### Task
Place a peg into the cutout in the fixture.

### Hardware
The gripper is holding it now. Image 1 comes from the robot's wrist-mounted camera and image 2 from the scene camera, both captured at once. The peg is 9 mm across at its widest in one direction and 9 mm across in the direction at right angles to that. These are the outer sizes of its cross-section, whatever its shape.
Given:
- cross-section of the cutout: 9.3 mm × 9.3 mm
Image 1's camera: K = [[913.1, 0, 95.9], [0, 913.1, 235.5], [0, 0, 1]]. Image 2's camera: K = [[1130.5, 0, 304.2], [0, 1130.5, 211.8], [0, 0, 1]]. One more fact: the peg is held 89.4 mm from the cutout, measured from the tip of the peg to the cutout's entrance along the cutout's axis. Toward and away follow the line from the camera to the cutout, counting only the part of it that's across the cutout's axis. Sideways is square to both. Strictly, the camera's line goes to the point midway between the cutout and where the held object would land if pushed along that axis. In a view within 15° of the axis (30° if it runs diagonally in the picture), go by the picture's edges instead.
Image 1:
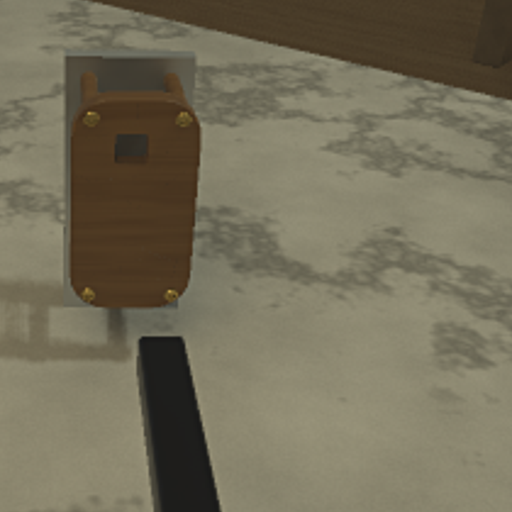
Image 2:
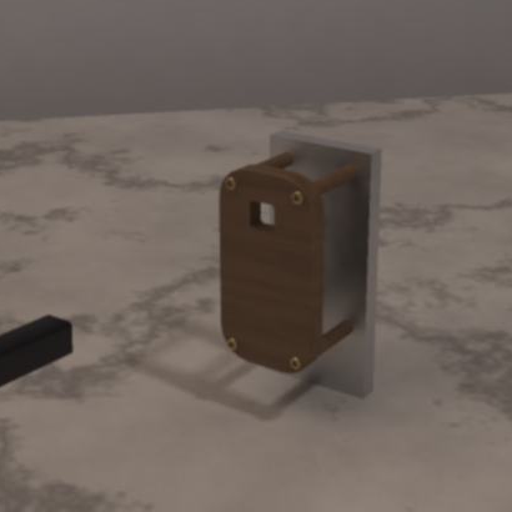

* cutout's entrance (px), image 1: (131, 149)
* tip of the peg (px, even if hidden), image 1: (160, 354)
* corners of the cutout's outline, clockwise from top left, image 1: (115, 133), (149, 134), (147, 165), (114, 164)
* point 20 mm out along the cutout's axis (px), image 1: (136, 180)
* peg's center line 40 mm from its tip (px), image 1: (184, 498)
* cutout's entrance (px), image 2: (261, 216)
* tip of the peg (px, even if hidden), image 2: (60, 333)
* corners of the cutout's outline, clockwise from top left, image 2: (249, 200), (273, 205), (273, 233), (249, 227)
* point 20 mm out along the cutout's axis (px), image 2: (223, 235)
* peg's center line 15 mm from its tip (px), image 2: (16, 353)
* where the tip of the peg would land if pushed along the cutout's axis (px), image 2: (261, 231)
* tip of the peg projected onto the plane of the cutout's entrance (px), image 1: (130, 165)
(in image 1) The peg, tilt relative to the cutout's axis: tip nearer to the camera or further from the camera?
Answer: further
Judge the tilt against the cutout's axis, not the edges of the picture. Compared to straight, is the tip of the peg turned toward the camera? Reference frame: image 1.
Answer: No
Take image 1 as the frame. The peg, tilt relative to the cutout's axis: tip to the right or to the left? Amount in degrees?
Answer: 0°
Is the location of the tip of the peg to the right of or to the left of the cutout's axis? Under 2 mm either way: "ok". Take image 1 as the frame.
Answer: ok
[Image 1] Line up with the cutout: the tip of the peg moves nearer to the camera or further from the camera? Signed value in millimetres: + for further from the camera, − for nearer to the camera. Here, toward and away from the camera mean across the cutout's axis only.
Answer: -4.8
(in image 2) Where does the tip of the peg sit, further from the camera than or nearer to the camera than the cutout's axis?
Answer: further
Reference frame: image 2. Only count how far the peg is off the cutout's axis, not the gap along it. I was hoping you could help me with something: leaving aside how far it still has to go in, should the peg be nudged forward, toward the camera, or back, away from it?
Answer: forward
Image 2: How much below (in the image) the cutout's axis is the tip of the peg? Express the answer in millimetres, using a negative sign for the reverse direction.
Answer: 4.1
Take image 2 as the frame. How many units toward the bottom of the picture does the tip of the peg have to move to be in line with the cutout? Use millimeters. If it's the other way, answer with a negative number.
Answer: -4.1
